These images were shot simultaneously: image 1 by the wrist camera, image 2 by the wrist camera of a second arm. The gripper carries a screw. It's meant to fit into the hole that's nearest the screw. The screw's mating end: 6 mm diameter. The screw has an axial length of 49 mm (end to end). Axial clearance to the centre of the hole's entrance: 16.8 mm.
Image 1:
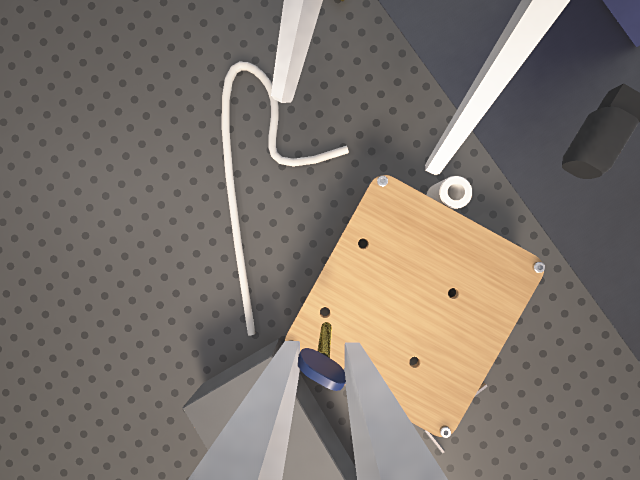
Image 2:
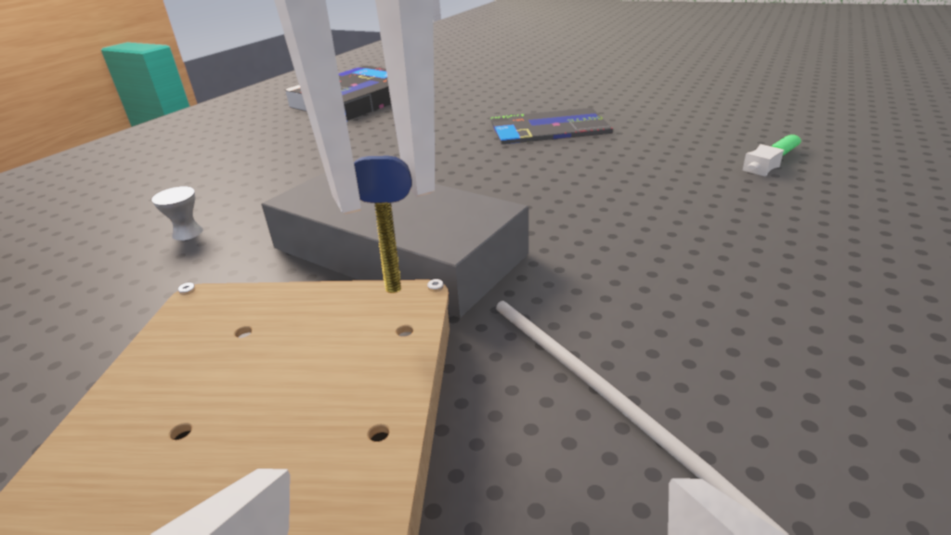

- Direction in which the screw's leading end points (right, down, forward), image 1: [0.07, -0.09, 0.99]
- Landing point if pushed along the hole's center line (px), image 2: (399, 326)
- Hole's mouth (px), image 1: (325, 312)
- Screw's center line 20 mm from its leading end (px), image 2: (387, 239)
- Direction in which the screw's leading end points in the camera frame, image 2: [0.04, 0.88, 0.46]

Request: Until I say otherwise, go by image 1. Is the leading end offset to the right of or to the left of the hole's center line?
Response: Right

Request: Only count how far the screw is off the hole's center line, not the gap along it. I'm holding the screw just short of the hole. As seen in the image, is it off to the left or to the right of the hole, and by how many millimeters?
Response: To the right, 0.8 mm

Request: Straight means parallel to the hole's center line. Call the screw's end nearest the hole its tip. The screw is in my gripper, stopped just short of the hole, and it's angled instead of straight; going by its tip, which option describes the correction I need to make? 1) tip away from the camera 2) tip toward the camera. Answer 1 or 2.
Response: 1

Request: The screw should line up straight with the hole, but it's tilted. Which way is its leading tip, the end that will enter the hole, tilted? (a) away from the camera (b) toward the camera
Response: b
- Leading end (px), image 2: (393, 289)
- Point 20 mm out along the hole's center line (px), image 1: (325, 322)

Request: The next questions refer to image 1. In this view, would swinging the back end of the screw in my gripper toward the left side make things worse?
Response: Yes
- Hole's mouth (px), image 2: (404, 330)
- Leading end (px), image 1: (326, 326)
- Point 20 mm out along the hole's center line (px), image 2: (397, 286)
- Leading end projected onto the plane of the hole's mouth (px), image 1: (326, 318)
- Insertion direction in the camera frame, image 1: [0.01, -0.01, 1.00]

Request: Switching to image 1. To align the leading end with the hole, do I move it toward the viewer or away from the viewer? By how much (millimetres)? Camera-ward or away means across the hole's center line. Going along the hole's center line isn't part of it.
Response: 3.5 mm toward

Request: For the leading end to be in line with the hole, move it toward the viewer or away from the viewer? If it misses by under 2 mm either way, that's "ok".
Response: Toward
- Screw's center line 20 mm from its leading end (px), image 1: (324, 343)
